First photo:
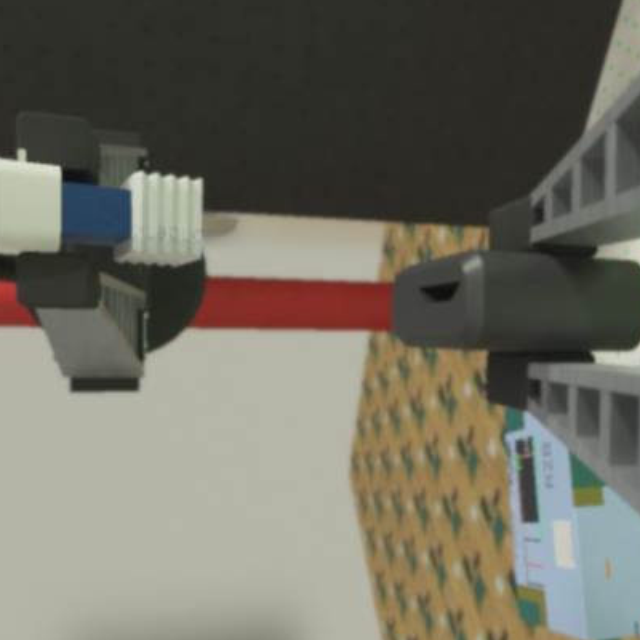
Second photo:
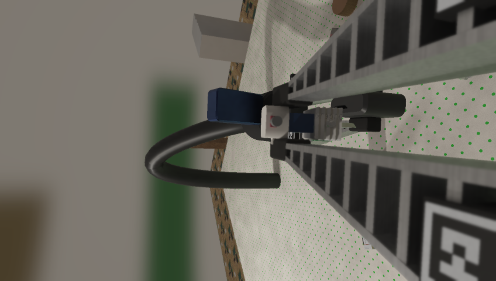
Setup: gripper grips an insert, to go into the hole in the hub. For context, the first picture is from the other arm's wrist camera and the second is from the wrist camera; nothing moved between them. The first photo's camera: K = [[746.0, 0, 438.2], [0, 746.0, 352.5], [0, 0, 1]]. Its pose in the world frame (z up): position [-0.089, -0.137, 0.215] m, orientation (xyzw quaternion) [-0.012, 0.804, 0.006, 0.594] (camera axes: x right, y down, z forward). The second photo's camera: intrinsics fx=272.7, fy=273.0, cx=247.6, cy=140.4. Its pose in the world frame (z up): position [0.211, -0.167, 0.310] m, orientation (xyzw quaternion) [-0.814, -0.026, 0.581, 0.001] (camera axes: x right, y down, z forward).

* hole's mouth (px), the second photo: (339, 107)
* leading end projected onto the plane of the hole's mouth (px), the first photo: (357, 237)
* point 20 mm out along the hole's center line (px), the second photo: (316, 105)
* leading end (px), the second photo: (348, 125)
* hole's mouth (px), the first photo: (438, 293)
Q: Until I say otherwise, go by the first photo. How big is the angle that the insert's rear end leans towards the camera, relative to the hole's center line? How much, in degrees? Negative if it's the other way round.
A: +11
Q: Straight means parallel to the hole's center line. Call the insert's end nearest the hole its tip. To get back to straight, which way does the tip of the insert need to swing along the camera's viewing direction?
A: Toward the camera
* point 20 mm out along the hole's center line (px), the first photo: (324, 289)
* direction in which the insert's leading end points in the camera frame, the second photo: [1.00, 0.04, 0.07]
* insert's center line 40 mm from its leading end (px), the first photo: (28, 210)
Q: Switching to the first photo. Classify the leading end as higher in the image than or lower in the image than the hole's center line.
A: higher
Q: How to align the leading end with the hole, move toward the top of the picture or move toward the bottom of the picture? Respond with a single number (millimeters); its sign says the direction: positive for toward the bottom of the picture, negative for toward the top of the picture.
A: +10.4
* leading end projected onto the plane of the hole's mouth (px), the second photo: (395, 128)
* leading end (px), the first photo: (227, 229)
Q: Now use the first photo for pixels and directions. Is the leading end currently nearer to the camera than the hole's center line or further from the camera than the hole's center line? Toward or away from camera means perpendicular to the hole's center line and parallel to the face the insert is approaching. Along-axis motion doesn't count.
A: further
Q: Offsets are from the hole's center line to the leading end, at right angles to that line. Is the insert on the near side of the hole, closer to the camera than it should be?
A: No
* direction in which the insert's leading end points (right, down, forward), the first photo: [0.85, 0.00, 0.53]
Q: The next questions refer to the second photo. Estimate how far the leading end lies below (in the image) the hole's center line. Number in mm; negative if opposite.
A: +11.2
